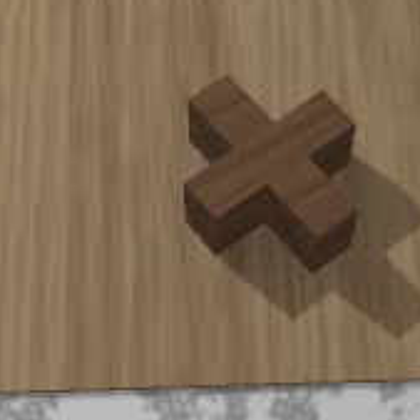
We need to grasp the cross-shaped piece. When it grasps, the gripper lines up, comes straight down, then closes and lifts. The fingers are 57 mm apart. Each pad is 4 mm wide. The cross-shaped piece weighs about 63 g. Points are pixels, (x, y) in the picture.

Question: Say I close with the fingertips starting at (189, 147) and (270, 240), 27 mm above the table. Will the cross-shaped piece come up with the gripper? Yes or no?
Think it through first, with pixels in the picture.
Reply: Way in: clear.
The fingers overlap it by 6 mm from their tips.
Width at the pads: 21 mm
Once gripped, the pads press on it head-on.
Weight: about 63 g
Center of mass: (269, 173), 25 mm horizontally from the middle of where it's gripped
The pads can hold that.
Answer: Yes
